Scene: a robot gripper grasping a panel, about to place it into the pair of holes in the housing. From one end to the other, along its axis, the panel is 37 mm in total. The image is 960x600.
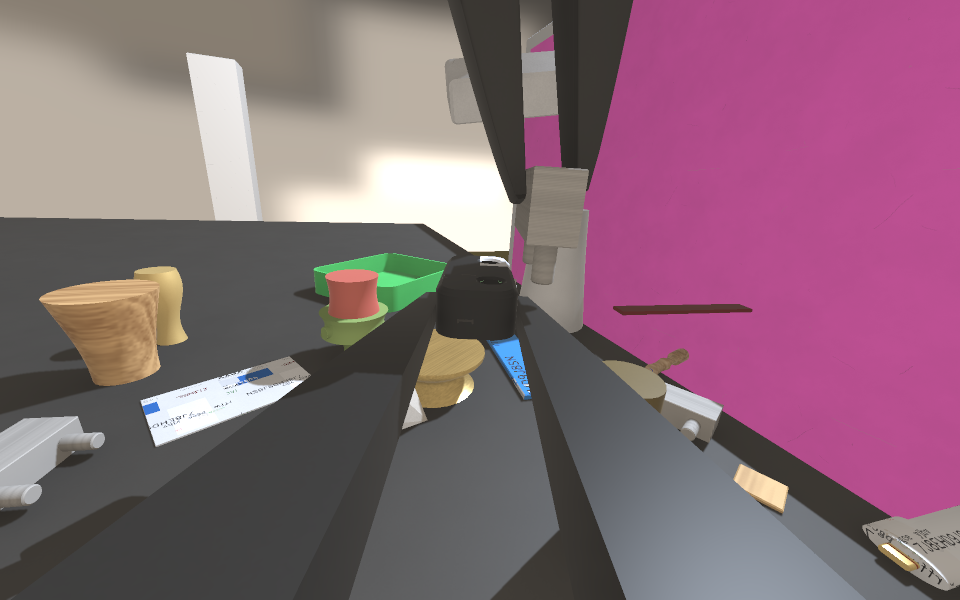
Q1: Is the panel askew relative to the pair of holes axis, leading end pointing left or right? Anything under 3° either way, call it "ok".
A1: ok
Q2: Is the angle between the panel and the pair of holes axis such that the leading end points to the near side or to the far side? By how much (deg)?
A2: Near side, 0.4°
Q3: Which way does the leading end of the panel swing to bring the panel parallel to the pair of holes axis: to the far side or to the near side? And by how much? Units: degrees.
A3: Far side, 0.4°
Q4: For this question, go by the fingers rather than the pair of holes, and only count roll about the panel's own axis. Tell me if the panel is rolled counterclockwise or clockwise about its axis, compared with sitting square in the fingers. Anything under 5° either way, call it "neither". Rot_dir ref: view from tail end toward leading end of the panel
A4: neither
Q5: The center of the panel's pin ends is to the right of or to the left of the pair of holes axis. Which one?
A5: Right
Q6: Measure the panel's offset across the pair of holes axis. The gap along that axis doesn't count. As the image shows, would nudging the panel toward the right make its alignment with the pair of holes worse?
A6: Yes
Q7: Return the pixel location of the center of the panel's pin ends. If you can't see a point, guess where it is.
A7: [535, 271]
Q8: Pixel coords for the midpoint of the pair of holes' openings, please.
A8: [490, 269]
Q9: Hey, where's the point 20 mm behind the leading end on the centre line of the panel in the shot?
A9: [542, 219]
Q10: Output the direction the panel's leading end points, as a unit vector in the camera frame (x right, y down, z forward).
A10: [-0.06, 0.95, 0.31]
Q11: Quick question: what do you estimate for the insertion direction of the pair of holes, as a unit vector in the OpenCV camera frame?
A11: [-0.05, 0.95, 0.32]
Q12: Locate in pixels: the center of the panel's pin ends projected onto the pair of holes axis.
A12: [490, 268]
